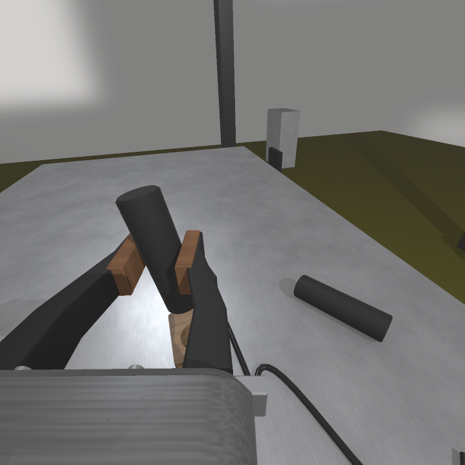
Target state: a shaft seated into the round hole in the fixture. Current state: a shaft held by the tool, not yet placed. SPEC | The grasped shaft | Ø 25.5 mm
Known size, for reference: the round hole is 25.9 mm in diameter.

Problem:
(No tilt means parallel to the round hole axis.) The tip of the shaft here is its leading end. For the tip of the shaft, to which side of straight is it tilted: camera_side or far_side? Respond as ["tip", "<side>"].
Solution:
["tip", "camera_side"]

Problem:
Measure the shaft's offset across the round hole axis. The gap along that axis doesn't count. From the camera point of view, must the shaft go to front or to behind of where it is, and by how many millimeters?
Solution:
To front, 2.3 mm

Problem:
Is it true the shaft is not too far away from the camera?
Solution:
No

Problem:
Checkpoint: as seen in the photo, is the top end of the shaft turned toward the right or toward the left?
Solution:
left

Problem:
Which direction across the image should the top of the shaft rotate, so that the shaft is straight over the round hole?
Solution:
Right

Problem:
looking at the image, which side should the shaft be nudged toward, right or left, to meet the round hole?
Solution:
right

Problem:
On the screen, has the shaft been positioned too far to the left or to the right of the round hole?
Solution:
It has been positioned too far to the left.
